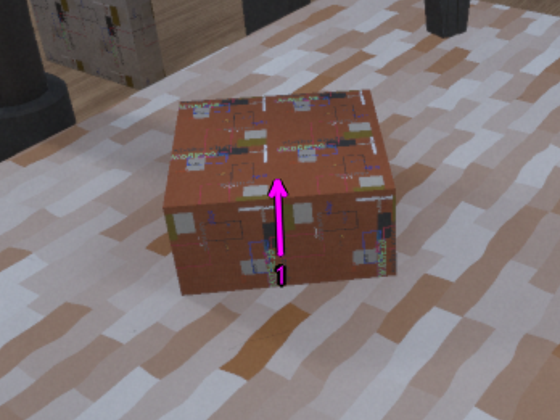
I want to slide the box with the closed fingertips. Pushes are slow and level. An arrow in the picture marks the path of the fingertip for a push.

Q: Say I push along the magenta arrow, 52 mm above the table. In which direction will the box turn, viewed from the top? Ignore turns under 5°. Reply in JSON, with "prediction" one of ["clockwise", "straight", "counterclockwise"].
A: {"prediction": "straight"}
